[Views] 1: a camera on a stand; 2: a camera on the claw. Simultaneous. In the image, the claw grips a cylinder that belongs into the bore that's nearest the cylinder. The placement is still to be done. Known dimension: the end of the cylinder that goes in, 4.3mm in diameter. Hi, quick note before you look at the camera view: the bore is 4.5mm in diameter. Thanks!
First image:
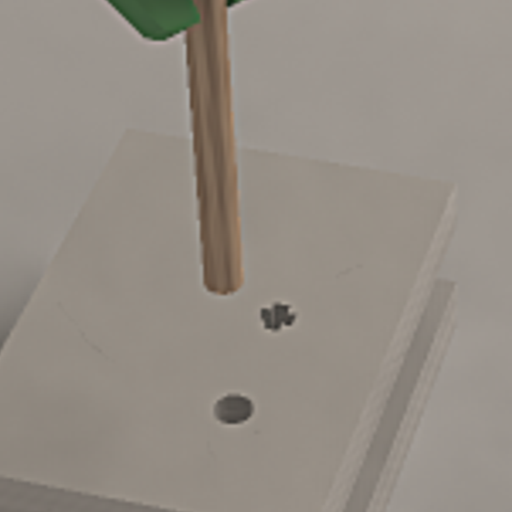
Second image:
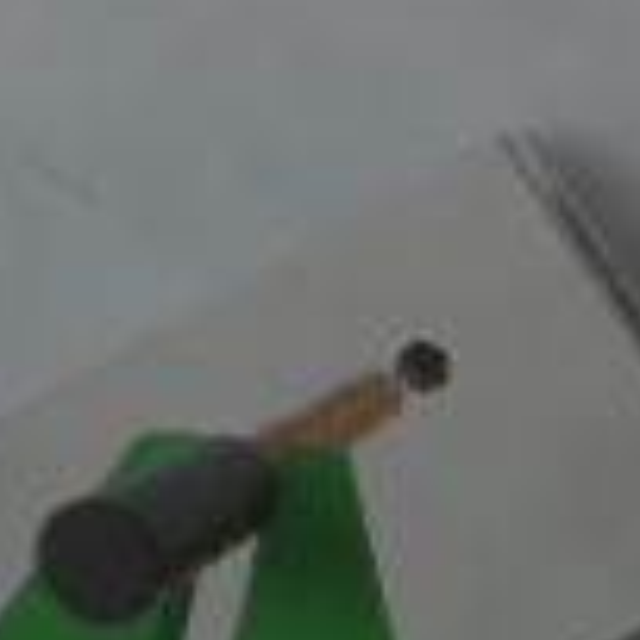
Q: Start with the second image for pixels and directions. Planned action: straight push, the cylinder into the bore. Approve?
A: Yes. It's lined up and straight, so push it straight in.

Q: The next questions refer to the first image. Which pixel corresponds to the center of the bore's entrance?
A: (233, 409)

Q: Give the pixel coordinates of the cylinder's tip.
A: (224, 283)

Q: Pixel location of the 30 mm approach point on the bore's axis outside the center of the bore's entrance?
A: (217, 203)

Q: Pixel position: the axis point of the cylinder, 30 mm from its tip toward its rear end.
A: (208, 59)

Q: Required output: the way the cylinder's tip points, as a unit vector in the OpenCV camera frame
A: [0.01, 0.79, 0.61]

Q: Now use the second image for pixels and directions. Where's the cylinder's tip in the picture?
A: (377, 396)

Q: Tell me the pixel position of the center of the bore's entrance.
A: (422, 367)

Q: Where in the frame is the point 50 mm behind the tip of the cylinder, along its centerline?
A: (184, 512)

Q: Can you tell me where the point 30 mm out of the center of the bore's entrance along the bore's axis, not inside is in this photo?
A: (346, 415)

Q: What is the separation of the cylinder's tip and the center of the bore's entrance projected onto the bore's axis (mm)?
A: 18.7 mm

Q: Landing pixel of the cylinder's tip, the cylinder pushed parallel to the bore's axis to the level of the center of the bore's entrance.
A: (421, 367)

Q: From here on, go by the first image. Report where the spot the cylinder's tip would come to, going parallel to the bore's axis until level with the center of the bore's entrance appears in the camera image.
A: (234, 408)
